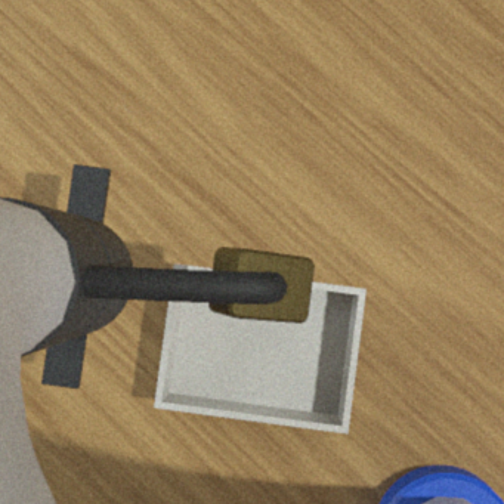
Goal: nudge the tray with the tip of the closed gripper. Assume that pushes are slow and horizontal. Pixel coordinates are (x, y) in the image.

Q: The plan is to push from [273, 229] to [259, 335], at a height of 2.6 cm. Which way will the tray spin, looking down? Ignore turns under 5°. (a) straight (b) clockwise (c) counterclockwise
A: a
